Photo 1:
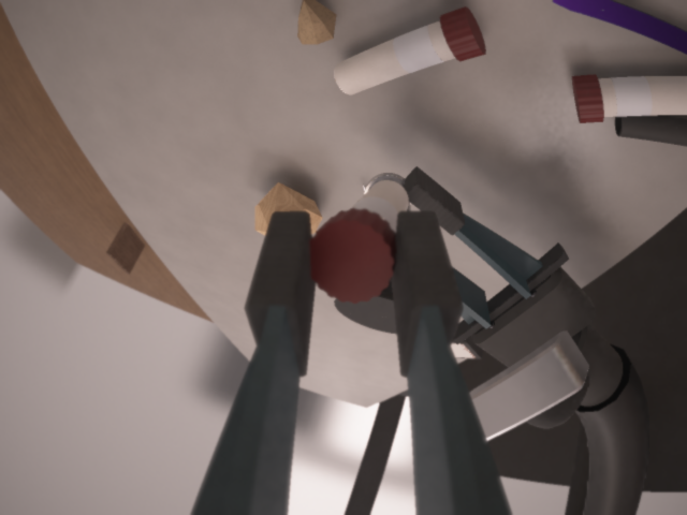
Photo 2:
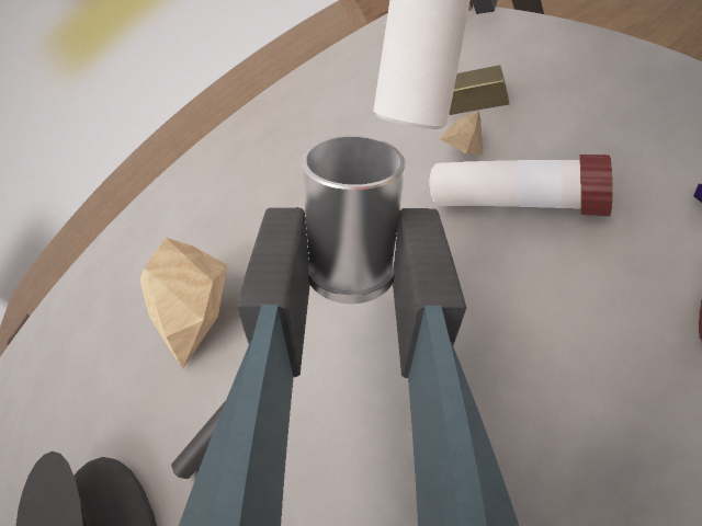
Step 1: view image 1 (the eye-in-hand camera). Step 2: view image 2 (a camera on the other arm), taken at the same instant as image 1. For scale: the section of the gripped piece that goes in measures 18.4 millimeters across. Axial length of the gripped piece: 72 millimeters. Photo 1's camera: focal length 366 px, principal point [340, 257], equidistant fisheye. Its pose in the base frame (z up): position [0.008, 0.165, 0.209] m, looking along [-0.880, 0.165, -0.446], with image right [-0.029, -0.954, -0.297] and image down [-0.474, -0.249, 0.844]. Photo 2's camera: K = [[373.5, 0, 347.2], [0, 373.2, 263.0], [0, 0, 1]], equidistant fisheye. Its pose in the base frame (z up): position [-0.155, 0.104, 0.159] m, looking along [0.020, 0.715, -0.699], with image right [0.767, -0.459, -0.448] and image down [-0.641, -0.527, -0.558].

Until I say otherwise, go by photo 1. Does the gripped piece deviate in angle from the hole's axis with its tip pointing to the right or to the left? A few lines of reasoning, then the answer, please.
Tip at [387, 200]
50 mm back along its center line: [365, 235]
If it were straight, that would be at [386, 271]
The difference has a component of 21.1 px to the left
At about 3.18 px/mm, that's 21.1 / 3.18 = 6.6 mm
Its rear end leans asin(6.6 / 50) = 8° that way, so its tip points to the right
Answer: Right

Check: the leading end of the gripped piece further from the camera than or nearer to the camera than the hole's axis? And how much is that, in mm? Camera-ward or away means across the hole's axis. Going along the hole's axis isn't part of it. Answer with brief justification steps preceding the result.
Photo 1: tip at [387, 200], hole at [387, 228]
Photo 2: tip at [409, 120], hole at [353, 158]
Let g be the gap along the axis, d the offset away from photo 1's camera, and s the offset to the right in photo 1
s ≈ -0.2 mm
In photo 1 it looks -12.4 mm out along the axis: 0.52 g + 0.85 d = -12.4
In photo 2 it looks 10.0 mm out along the axis: 0.86 g - 0.32 d - 0.4 s = 10.0
Solving: g = 5.0 mm, d = -17.6 mm
Answer: 17.6 mm nearer

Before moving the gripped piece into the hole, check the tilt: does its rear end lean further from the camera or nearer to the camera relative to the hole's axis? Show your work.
Tip at [387, 200]
50 mm back along its center line: [365, 235]
If it were straight, that would be at [386, 271]
The difference has a component of 31.5 px nearer to the camera
At about 2.6 px/mm, that's 31.5 / 2.6 = 12.1 mm
Its rear end leans asin(12.1 / 50) = 14° that way, so its tip points further from the camera
Answer: Nearer
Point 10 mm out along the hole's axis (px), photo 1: [387, 240]
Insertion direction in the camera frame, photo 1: [0.12, -0.59, 0.80]
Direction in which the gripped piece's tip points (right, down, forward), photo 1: [0.26, -0.36, 0.90]
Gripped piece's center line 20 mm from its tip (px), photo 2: [423, 42]
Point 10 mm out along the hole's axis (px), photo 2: [354, 118]
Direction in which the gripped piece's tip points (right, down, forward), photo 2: [-0.12, 0.84, 0.53]
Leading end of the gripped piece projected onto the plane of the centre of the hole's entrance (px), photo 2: [407, 138]
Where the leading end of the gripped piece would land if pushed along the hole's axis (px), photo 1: [387, 195]

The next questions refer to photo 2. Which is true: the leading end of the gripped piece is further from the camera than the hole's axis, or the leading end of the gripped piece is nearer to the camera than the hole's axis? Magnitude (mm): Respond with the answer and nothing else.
12.2 mm further

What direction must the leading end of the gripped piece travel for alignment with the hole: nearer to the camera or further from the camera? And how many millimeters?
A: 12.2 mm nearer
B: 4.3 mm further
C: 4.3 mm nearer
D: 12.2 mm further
A

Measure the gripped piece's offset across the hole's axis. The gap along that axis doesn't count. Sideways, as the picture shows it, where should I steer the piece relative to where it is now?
Further left
